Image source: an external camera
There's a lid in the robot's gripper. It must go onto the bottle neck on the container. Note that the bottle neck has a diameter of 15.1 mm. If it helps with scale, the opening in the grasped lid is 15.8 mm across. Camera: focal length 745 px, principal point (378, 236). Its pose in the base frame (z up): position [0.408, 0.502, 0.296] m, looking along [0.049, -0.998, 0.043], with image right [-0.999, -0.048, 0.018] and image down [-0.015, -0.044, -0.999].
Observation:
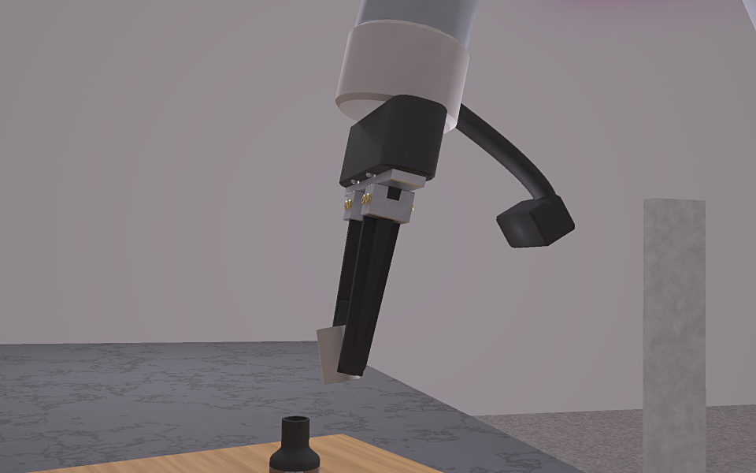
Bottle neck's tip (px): (295, 418)
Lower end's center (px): (341, 381)
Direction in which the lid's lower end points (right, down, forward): [0.15, 0.97, -0.18]
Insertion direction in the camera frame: [-0.02, 1.00, -0.04]
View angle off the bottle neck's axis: 79 degrees
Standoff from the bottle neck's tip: 19.2 mm
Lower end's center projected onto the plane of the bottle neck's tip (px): (340, 416)
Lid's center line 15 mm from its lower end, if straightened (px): (342, 354)
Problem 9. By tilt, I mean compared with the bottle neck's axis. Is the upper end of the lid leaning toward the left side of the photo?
Yes
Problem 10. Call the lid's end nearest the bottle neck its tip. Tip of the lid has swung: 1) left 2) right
2
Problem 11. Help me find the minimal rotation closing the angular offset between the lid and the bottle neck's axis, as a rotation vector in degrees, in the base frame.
[-7, -10, 0]
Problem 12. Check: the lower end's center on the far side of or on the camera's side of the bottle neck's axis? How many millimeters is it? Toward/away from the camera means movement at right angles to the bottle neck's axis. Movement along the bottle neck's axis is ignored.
Unclear from this view: somewhere between 2.0 mm to the camera's side and 10.0 mm to the far side. A closer look or another angle would help.
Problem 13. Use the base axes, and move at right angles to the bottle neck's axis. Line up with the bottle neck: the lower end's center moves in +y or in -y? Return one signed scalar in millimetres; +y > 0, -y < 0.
8.0
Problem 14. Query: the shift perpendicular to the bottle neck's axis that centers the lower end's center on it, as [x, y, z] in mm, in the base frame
[23.8, 8.0, 0.0]
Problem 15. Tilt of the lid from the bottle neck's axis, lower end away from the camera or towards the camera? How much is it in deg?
9 degrees towards
